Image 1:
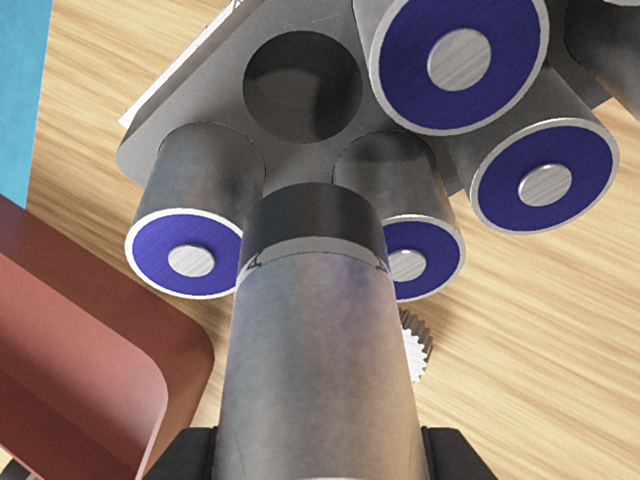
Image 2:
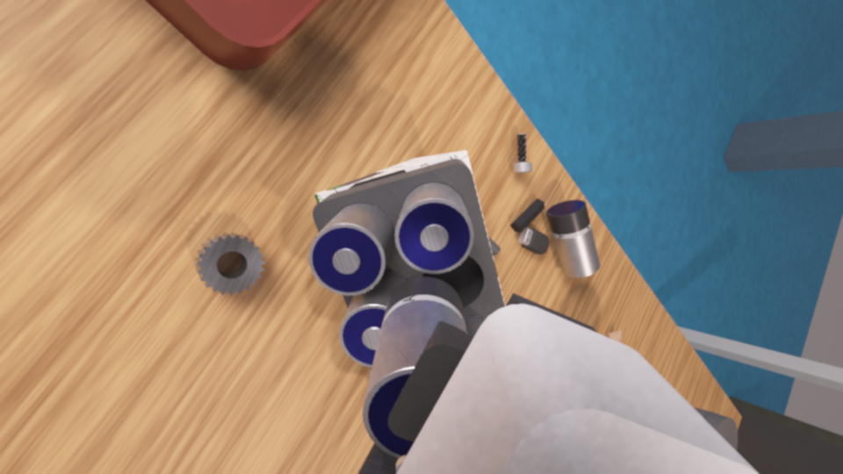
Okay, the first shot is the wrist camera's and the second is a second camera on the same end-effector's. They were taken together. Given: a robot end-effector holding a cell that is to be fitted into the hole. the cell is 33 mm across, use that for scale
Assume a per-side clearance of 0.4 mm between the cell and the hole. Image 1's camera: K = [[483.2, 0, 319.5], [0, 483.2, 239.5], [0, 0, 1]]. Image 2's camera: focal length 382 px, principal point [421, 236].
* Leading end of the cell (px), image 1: [313, 237]
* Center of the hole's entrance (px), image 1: [303, 91]
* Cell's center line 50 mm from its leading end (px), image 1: [319, 449]
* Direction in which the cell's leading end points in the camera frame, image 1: [-0.03, -0.69, 0.73]
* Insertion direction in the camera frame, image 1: [-0.03, -0.69, 0.73]
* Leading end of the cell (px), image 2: [424, 311]
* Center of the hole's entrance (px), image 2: [452, 281]
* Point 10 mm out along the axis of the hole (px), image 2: [454, 289]
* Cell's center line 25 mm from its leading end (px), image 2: [423, 344]
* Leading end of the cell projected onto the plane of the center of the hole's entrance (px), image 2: [426, 272]
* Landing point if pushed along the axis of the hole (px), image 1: [310, 139]

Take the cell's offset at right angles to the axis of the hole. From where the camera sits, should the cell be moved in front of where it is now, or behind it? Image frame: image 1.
in front

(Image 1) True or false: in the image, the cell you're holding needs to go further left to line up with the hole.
True

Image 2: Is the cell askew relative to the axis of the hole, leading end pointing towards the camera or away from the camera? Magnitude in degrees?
0°
